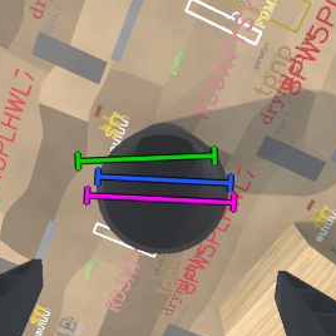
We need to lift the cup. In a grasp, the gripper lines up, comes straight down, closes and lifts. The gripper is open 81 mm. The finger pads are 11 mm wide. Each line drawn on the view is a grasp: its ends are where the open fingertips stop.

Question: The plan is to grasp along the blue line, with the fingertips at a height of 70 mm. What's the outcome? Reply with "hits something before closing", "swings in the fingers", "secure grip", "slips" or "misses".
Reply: secure grip
